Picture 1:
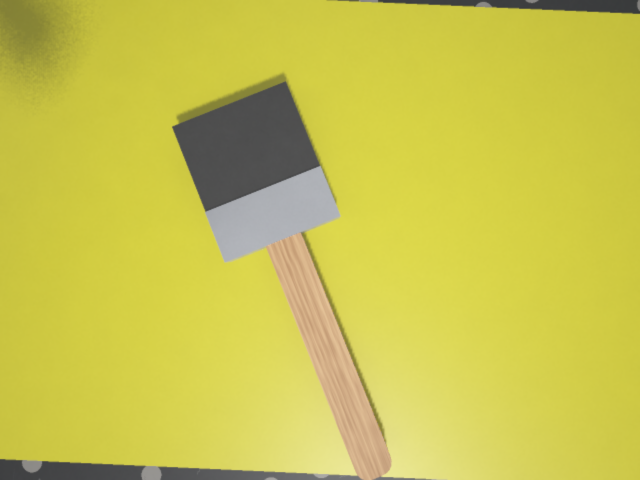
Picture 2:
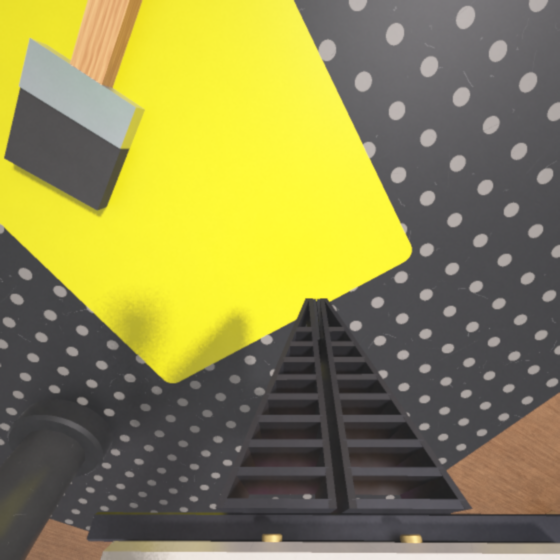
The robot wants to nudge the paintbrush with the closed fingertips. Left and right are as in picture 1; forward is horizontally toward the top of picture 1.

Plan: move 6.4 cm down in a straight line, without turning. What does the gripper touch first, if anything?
Nothing
